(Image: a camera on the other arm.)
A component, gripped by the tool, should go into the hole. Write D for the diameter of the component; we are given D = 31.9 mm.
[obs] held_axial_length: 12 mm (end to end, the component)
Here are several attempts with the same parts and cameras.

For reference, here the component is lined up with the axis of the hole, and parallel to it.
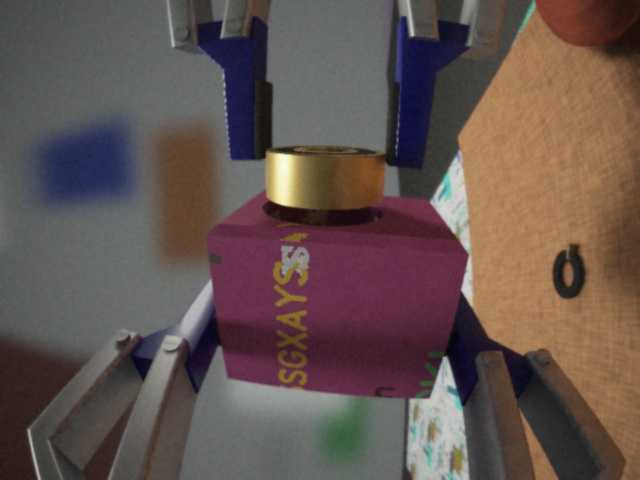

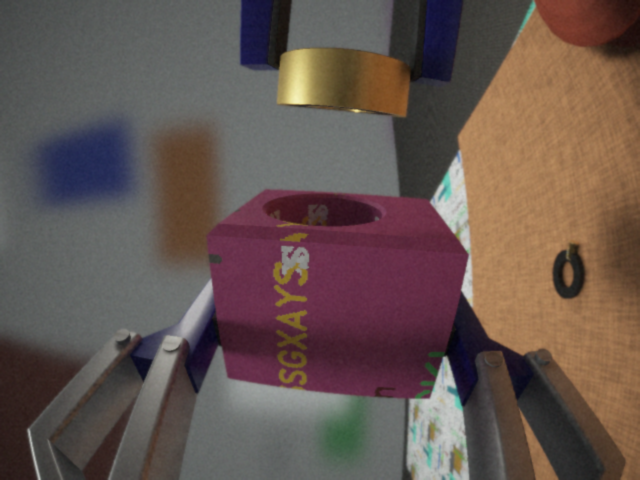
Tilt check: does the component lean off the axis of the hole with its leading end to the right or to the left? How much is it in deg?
Left, 3 degrees
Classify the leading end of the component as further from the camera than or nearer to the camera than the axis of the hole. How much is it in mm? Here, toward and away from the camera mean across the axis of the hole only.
Nearer, 5 mm
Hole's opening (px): [324, 207]
